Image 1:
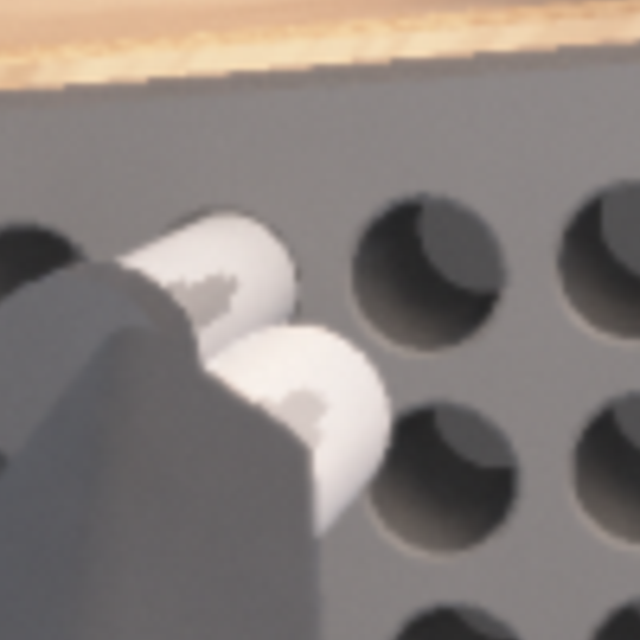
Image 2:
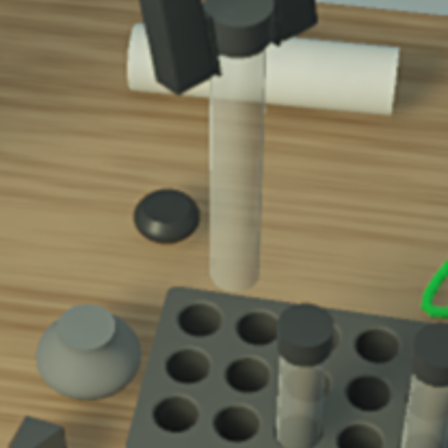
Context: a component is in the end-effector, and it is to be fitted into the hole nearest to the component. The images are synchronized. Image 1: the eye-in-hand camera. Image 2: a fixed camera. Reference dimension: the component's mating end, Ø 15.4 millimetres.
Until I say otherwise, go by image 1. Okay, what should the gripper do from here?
Shift the component 1.7 mm left and 1.1 mm up in the image. Then guide it straight in.
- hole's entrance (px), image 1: (424, 277)
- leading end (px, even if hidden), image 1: (296, 418)
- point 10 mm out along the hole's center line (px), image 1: (410, 289)
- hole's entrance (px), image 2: (237, 422)
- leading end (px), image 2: (235, 275)
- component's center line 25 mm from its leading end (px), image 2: (235, 222)
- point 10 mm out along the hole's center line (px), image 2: (237, 406)
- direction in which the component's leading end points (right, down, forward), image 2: [0.01, 0.54, 0.84]
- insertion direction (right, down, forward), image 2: [0.01, 0.54, 0.84]
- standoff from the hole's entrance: 78.7 mm
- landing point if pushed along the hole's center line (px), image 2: (233, 419)
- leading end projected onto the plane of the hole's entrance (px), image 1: (440, 288)
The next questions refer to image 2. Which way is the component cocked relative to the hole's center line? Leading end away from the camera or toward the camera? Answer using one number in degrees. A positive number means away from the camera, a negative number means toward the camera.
0
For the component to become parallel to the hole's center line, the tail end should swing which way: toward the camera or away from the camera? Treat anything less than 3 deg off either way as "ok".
ok
